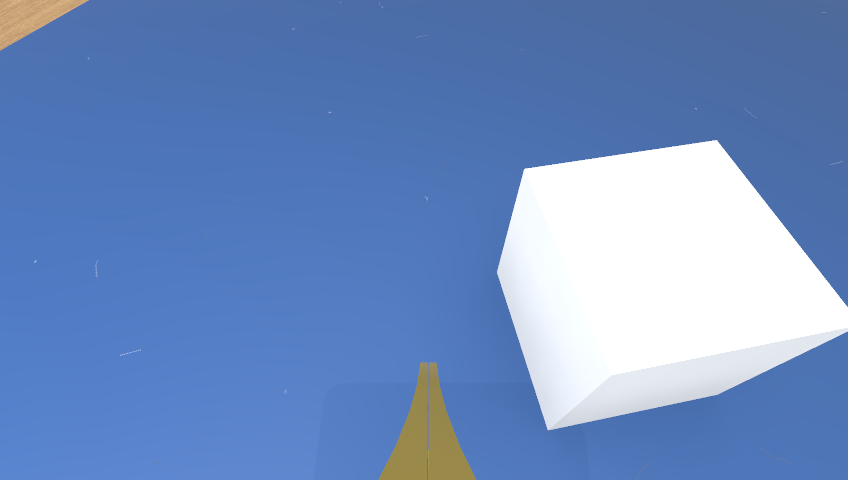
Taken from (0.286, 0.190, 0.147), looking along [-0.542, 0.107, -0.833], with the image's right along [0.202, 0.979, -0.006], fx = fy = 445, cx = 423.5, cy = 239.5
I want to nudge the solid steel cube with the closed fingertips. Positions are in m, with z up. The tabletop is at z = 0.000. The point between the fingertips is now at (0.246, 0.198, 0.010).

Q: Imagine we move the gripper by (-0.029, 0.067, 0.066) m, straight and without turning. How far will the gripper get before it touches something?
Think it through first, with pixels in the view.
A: Path of the gripper's tip: (428, 373) to (681, 108)
Height above the table: 0.010 m to 0.077 m
After 0.046 m, a finger hits the solid steel cube at (540, 252).
Answer: About 0.046 m

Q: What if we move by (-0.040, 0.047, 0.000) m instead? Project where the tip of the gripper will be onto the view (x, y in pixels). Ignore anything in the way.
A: (531, 241)

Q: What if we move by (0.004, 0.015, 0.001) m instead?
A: (480, 374)

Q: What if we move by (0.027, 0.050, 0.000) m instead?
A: (620, 430)

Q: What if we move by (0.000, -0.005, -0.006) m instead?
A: (413, 382)

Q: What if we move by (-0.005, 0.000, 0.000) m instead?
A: (425, 358)

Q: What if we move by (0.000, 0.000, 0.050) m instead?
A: (428, 303)
